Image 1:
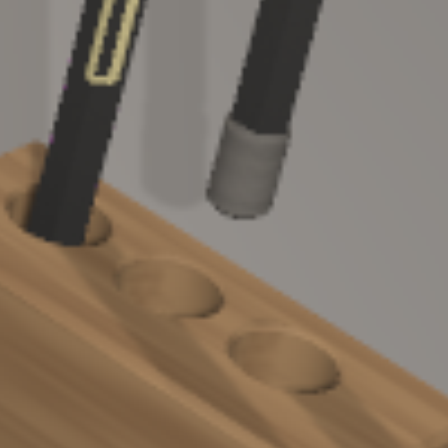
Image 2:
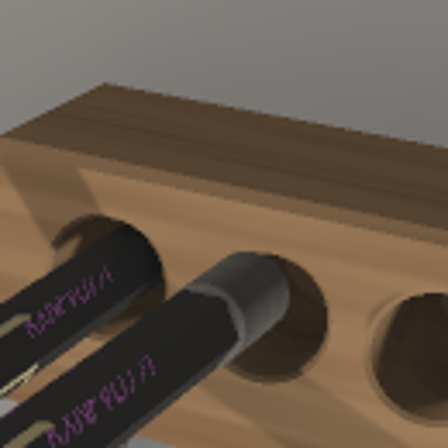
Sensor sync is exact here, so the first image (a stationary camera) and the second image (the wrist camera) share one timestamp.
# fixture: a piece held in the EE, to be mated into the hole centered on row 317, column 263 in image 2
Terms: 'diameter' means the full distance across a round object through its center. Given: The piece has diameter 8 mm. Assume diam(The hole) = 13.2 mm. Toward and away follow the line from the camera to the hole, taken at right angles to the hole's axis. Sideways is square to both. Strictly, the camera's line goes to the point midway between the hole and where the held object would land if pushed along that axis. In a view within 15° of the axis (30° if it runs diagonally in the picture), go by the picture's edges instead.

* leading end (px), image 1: (236, 206)
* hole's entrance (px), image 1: (170, 285)
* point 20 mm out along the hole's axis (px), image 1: (207, 149)
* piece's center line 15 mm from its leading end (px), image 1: (264, 103)
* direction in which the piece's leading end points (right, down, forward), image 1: [-0.09, 0.87, 0.49]
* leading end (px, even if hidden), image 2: (252, 288)
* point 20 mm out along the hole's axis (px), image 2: (186, 383)
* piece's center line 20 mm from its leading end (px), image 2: (165, 354)
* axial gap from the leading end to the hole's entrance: 10 mm
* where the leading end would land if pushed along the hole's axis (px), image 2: (291, 257)
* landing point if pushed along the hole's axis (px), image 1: (217, 276)
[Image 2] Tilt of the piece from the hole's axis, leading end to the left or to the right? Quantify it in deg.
1 degree right
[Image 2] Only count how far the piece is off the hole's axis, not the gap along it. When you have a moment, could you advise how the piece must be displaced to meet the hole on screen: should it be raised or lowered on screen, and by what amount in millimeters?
Lowered, 7 mm
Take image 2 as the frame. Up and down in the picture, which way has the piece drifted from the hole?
Up
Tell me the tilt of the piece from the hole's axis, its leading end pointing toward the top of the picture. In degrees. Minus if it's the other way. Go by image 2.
0
